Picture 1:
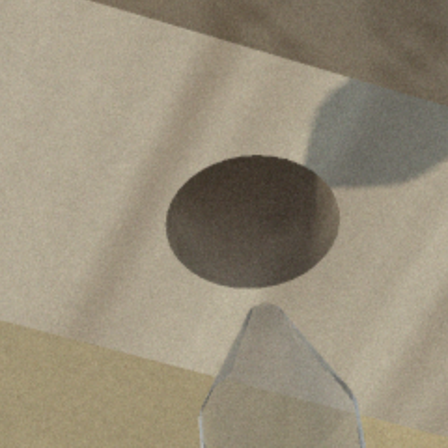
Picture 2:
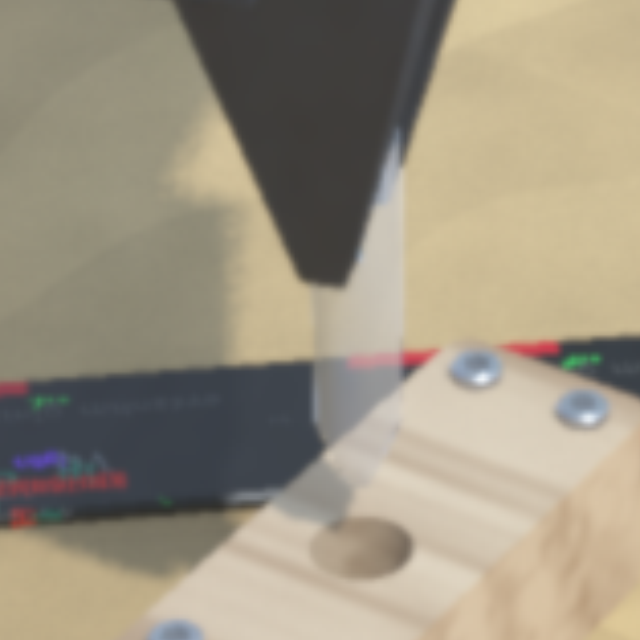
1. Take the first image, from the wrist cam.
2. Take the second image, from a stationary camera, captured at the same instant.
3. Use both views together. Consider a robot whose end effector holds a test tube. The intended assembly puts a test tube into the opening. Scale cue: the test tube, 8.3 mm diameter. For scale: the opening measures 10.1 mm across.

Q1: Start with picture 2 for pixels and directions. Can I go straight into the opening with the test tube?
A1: Yes. It's lined up and straight, so slide it straight in.
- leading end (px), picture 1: x=265, y=317
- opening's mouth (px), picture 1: x=252, y=223
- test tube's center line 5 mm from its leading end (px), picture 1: x=274, y=384
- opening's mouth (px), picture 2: x=361, y=548
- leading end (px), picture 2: x=359, y=482
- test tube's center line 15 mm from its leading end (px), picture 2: x=357, y=352
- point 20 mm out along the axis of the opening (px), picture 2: x=358, y=377
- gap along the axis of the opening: 7.9 mm
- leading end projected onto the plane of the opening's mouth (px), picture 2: x=360, y=548
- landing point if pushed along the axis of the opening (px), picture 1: x=252, y=221
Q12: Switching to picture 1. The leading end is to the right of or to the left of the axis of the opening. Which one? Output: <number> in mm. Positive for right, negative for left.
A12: 0.0
